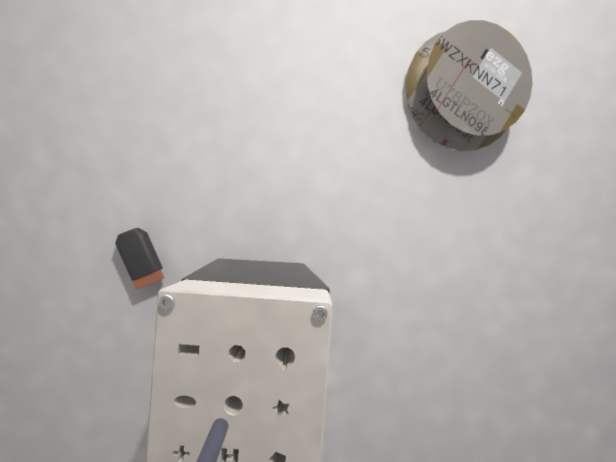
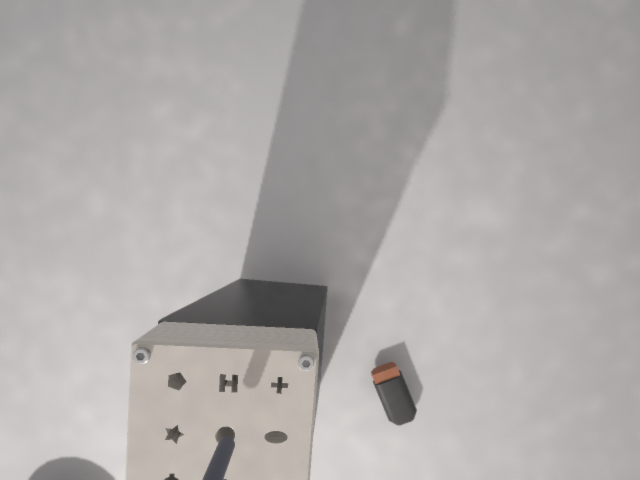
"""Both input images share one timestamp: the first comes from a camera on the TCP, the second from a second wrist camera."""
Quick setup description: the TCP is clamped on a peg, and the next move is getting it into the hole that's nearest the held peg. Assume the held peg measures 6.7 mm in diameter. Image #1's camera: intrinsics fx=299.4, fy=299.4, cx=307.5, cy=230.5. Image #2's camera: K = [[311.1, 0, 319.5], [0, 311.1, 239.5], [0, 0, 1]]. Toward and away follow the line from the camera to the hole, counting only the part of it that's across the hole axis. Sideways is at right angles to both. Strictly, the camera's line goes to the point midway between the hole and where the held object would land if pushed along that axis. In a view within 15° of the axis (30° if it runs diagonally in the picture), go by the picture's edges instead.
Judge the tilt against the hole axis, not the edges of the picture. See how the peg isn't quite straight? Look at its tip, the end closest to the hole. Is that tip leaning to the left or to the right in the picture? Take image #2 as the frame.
Right
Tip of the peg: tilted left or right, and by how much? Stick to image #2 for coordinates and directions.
Right by 2°
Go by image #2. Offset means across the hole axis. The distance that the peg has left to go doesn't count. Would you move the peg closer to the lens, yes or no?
No
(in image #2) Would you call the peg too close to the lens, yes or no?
Yes
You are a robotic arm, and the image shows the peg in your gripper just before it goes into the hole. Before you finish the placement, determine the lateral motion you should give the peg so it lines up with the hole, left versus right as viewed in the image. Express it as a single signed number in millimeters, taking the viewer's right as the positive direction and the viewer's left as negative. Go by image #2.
-1.7 mm
